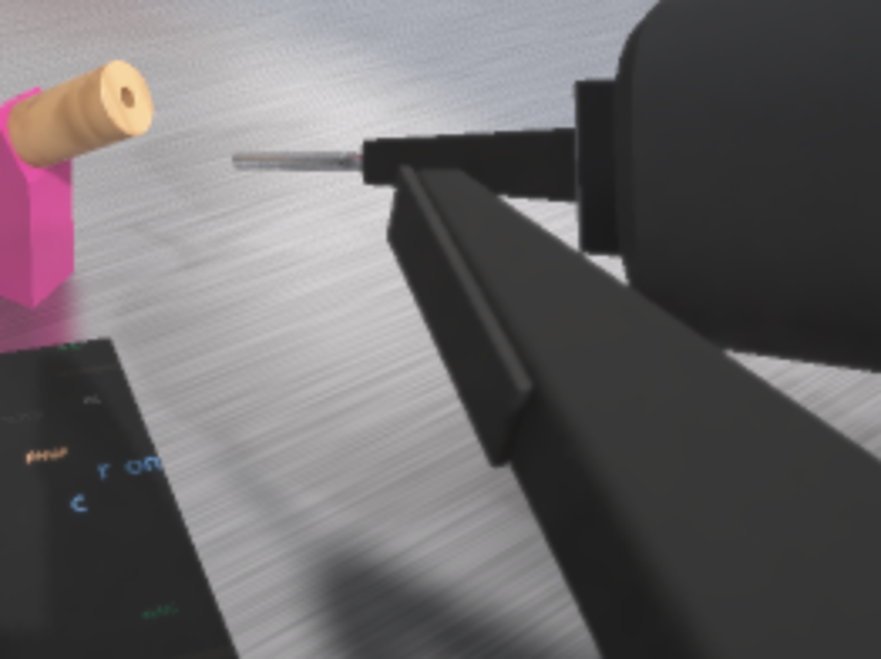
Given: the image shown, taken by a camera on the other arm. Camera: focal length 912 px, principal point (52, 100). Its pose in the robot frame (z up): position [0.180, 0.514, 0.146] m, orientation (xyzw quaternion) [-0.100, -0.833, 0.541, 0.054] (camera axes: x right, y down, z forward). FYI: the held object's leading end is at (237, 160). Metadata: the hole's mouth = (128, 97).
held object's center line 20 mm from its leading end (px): (307, 161)
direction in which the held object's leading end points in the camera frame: [-0.61, 0.04, 0.79]
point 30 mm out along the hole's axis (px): (238, 55)
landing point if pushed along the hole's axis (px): (204, 169)
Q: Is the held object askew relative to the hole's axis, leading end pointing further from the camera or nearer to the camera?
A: further
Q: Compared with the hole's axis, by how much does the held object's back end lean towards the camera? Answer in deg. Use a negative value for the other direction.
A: +12
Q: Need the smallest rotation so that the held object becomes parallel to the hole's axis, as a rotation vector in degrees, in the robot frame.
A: [12, 1, 12]
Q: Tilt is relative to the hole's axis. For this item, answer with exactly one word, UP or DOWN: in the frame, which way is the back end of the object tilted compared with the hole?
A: DOWN
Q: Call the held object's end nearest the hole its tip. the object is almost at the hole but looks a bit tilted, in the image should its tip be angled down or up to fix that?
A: its tip should be angled down.
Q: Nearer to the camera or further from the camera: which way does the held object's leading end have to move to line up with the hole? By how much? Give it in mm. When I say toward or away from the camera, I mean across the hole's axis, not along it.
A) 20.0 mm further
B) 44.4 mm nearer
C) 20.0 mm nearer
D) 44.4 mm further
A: C
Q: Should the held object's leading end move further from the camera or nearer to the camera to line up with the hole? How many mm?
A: 20.0 mm nearer
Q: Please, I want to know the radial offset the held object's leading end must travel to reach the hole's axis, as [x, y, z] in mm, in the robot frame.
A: [20.0, 0.6, 21.9]
